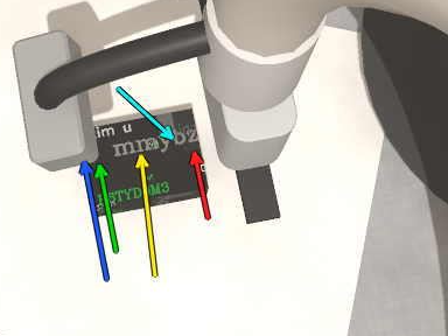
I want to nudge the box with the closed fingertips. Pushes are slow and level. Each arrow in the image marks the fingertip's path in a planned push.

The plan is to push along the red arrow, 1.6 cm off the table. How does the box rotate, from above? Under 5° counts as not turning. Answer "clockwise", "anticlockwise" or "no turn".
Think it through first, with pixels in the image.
The push goes from (208, 218) to (194, 153).
In the image, it goes mostly up.
The center of mass is at (141, 163).
The push's line passes right of the center of mass.
Pushing up, right of the center of mass, turns it counterclockwise.
Answer: anticlockwise
